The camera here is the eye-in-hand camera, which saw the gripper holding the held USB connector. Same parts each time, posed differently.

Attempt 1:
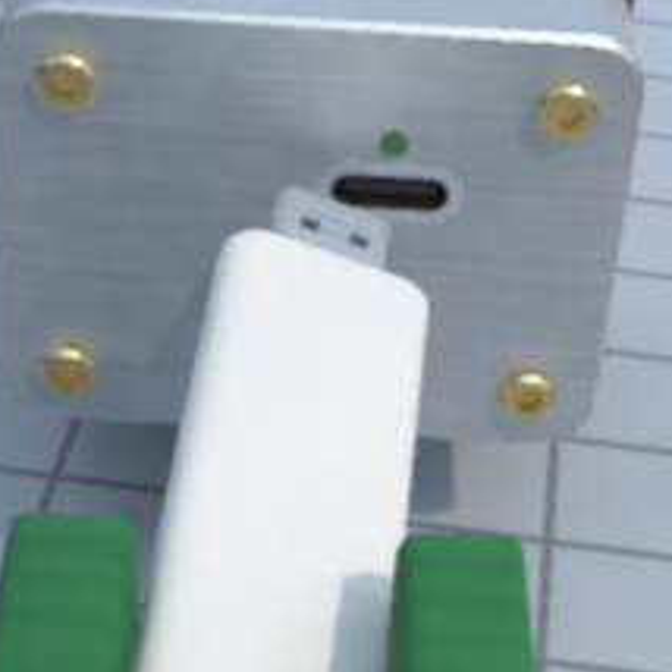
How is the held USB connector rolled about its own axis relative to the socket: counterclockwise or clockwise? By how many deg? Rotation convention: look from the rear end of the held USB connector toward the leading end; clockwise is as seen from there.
Clockwise, 17.7°
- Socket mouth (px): (389, 192)
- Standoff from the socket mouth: 3.8 mm

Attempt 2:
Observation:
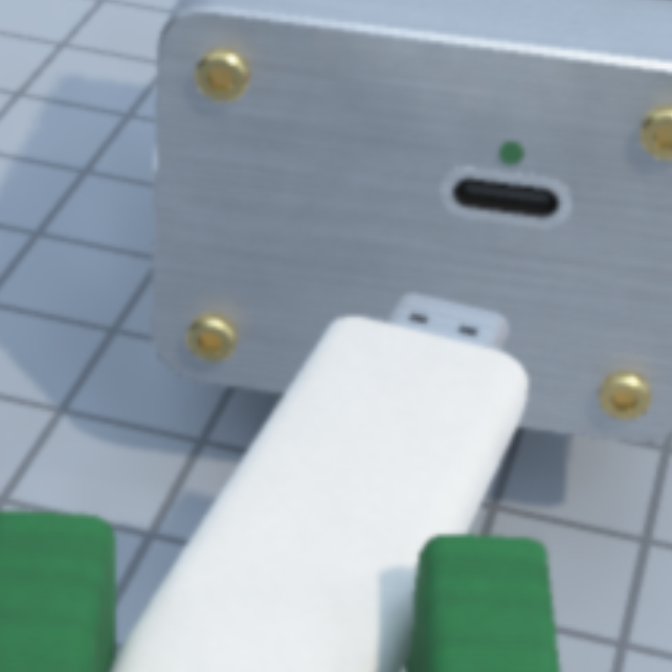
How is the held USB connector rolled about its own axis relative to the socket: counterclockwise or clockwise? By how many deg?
0.0°
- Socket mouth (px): (506, 197)
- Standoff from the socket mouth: 18.5 mm

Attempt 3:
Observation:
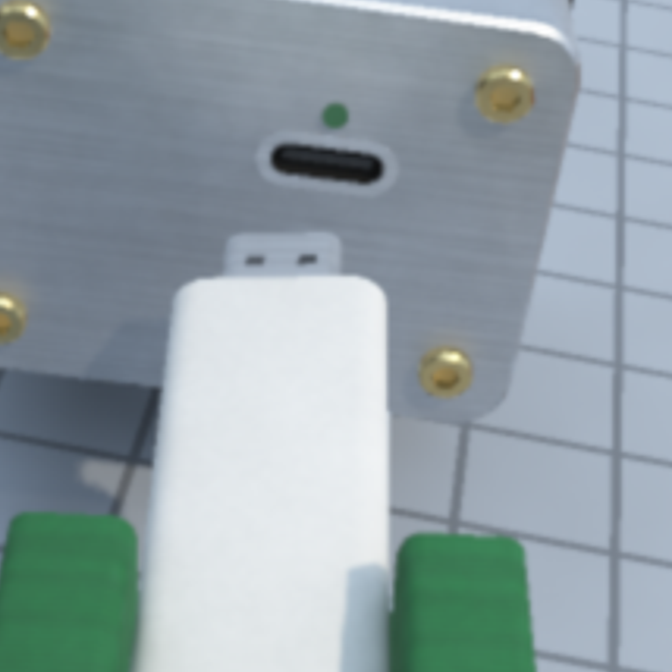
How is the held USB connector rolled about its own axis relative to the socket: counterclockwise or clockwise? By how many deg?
Counterclockwise, 10.1°
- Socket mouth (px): (327, 163)
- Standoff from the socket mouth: 7.6 mm

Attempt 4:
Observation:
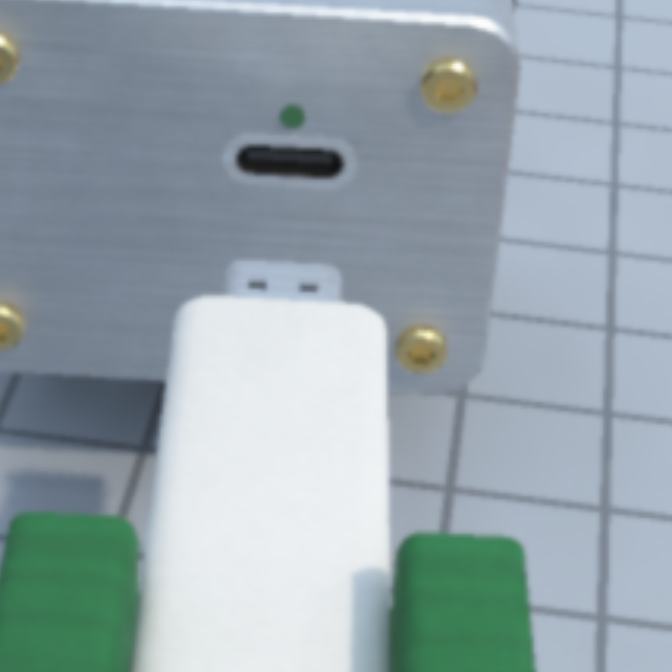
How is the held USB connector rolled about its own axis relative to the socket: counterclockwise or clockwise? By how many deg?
0.0°
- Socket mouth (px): (290, 161)
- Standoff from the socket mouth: 15.9 mm

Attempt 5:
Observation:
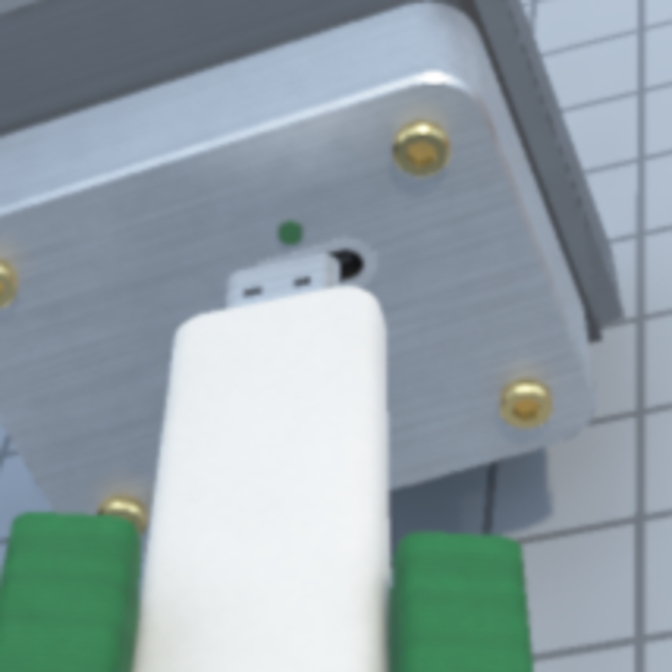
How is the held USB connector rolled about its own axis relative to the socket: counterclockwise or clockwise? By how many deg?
Clockwise, 6.1°
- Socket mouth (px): (310, 274)
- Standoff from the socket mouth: 7.6 mm

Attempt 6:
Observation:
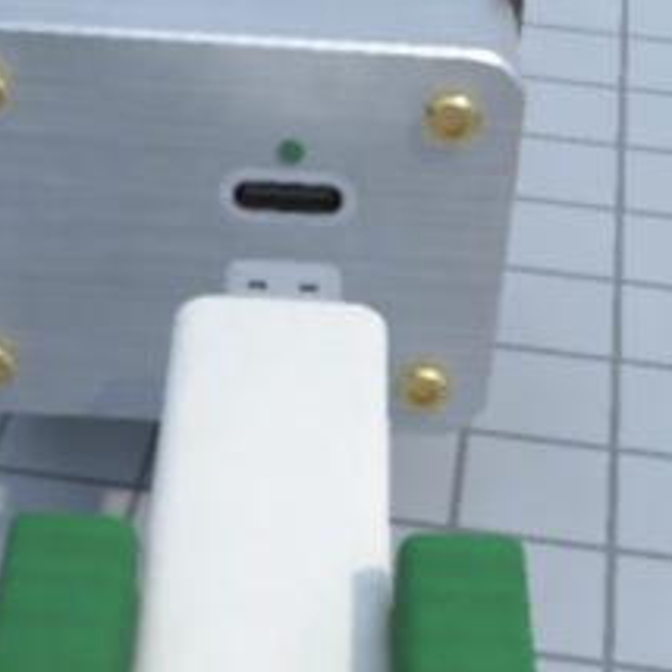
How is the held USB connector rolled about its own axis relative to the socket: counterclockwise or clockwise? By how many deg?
0.0°
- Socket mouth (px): (288, 197)
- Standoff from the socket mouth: 10.5 mm

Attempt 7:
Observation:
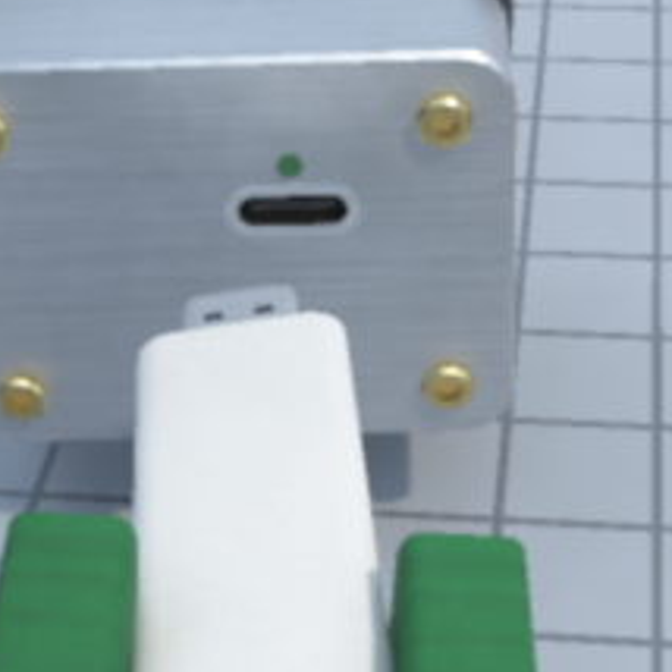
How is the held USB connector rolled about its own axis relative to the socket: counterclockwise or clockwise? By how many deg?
Counterclockwise, 5.0°
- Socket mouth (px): (292, 210)
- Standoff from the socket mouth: 12.0 mm

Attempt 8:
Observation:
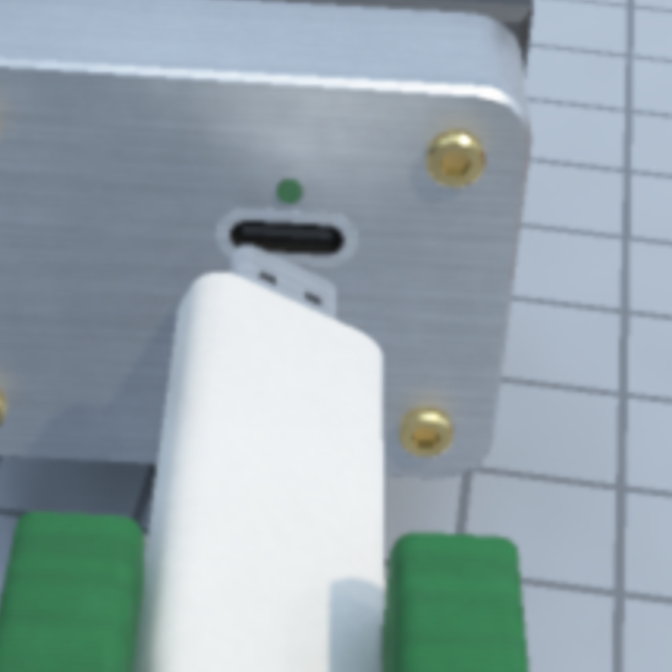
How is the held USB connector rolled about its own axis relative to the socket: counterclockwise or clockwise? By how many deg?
Clockwise, 25.5°
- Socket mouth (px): (287, 237)
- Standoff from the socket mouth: 4.9 mm
